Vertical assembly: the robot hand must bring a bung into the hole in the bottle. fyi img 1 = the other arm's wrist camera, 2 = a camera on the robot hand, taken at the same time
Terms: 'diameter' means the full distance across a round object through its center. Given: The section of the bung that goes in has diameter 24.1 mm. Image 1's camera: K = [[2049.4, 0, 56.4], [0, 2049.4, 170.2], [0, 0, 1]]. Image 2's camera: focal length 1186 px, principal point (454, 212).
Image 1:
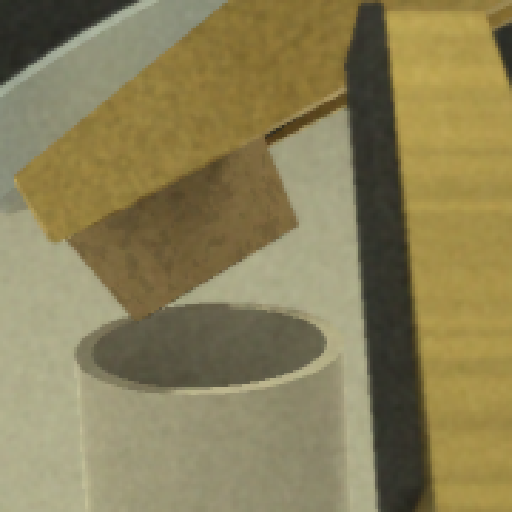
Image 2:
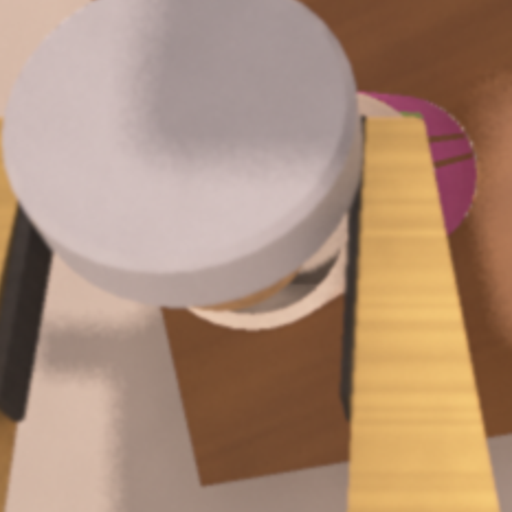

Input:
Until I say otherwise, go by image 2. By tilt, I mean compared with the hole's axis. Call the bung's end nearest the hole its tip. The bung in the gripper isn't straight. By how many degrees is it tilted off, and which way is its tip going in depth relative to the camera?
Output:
17.0°, tip away from the camera
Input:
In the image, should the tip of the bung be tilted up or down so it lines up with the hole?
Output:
up
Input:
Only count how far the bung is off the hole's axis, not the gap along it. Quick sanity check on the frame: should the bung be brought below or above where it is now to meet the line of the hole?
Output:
Above
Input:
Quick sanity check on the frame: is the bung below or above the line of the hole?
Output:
Below
